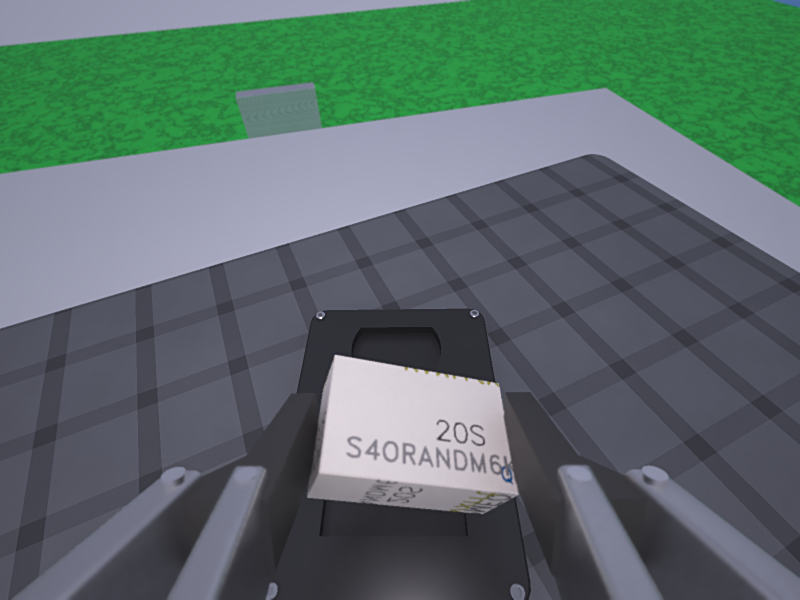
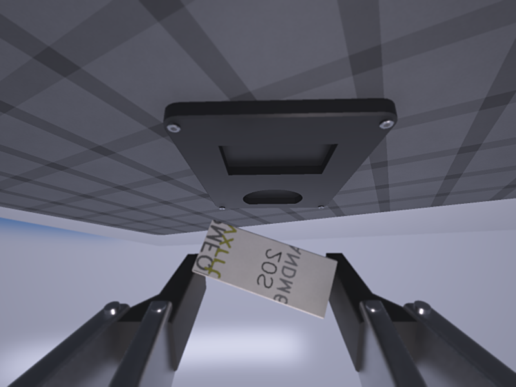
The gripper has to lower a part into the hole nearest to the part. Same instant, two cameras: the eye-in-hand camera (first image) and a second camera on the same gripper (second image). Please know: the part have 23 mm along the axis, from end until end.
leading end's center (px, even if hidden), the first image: [399, 449]
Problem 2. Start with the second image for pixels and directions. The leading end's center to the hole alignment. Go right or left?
right
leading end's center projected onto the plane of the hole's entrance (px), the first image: [402, 491]
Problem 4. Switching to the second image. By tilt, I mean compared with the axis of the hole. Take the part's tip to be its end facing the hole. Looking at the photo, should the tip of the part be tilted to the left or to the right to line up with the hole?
To the left.
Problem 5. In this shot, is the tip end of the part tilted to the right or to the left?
It's tilted to the right.
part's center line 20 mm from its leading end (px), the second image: [258, 286]
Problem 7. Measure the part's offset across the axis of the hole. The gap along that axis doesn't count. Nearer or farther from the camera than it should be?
nearer
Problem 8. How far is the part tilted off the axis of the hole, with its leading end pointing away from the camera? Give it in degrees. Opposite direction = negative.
+1.4
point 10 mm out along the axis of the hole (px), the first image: [393, 477]
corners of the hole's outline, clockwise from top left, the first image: [330, 442], [459, 441], [468, 536], [319, 536]
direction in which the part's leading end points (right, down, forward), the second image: [0.32, -0.90, 0.30]
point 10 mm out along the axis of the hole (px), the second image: [276, 178]
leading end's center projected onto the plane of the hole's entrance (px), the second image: [270, 159]
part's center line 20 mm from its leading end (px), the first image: [419, 424]
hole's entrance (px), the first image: [394, 485]
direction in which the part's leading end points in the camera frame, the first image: [-0.30, 0.63, 0.72]
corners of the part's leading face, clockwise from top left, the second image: [213, 219], [336, 260], [319, 265], [224, 233]
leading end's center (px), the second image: [271, 244]
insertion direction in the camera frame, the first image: [0.02, 0.67, 0.74]
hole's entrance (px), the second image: [276, 161]
